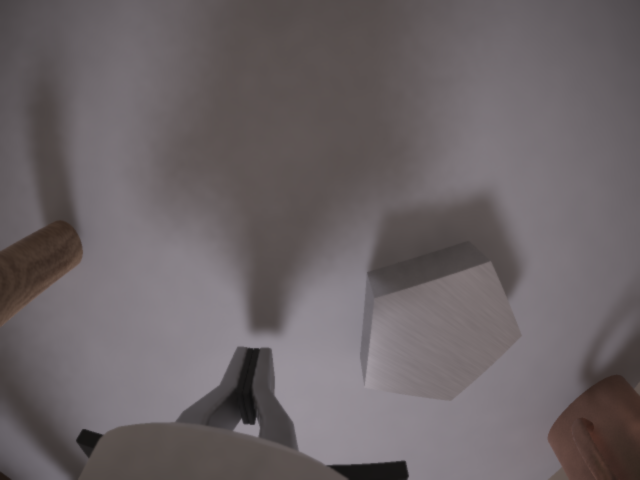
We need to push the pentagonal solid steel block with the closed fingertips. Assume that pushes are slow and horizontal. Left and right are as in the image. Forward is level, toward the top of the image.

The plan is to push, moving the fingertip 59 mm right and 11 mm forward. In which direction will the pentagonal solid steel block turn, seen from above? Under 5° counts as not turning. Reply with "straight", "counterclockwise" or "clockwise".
straight
